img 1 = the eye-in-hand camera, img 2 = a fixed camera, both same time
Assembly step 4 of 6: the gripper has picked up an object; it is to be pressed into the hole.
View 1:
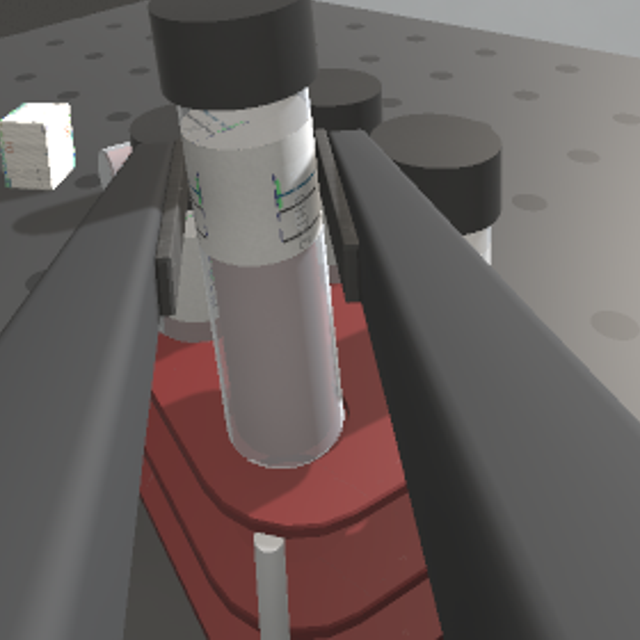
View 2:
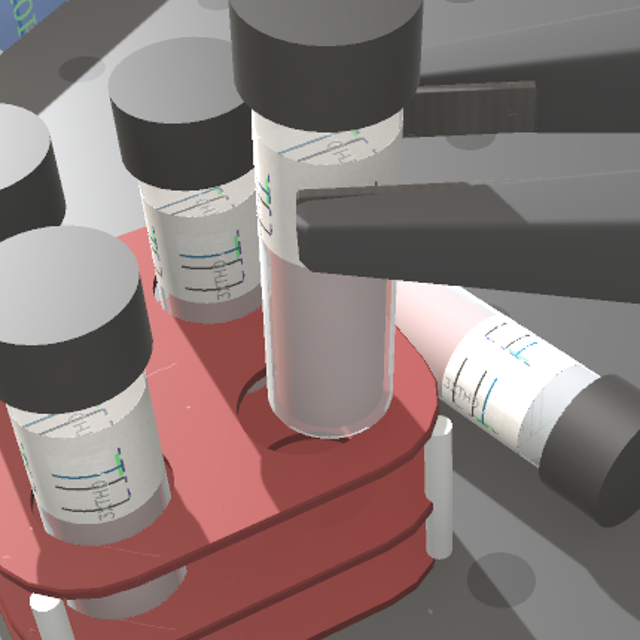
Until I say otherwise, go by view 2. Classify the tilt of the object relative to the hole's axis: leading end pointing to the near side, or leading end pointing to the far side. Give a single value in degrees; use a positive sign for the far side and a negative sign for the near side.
+3.8

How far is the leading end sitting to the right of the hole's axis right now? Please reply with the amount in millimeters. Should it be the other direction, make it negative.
+4.7

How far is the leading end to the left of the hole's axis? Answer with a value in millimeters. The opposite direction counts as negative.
-4.7

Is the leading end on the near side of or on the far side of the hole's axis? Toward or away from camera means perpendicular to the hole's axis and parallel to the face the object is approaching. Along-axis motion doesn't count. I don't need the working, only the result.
near side

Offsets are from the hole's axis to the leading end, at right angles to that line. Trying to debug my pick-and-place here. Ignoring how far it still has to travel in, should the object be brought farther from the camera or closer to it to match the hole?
Farther

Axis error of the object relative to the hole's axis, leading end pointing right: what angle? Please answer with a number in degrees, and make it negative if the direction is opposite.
-2.7
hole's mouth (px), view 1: [286, 413]
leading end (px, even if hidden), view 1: [285, 420]
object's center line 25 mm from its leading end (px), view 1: [270, 306]
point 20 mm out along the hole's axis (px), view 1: [281, 322]
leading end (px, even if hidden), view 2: [330, 393]
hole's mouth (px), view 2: [304, 403]
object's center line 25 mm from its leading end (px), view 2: [329, 294]
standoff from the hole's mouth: 2.8 mm
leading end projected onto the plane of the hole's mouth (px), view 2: [331, 404]
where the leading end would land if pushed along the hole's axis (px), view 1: [286, 433]

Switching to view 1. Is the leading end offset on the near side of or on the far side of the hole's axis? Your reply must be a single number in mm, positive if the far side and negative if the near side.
-4.7

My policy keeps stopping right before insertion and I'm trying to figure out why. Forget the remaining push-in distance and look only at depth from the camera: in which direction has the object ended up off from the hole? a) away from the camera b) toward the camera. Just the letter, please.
b

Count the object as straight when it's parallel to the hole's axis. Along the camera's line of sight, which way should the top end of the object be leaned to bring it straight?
Away from the camera

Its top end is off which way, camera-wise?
Toward the camera.
